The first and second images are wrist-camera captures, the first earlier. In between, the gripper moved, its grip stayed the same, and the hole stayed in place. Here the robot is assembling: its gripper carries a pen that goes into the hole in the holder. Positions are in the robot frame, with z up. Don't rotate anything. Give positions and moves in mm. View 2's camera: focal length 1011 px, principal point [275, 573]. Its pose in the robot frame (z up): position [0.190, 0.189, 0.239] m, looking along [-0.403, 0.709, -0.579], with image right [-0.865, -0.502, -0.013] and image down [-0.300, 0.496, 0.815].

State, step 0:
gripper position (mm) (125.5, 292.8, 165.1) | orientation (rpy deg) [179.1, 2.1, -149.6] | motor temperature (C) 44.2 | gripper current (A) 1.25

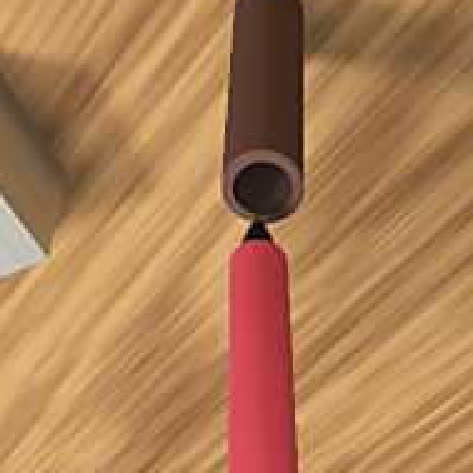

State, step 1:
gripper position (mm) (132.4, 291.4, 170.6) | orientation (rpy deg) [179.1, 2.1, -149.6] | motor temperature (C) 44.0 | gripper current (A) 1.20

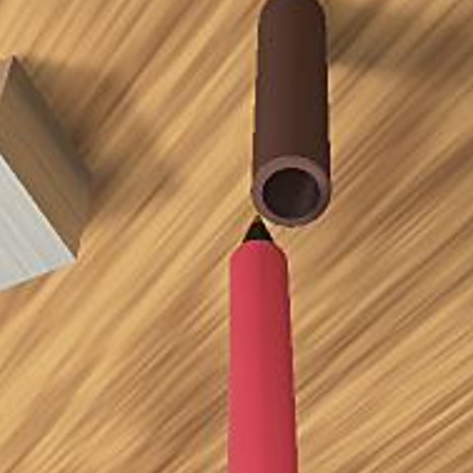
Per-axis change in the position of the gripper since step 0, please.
(6.9, -1.4, 5.5)
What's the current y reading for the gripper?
291.4
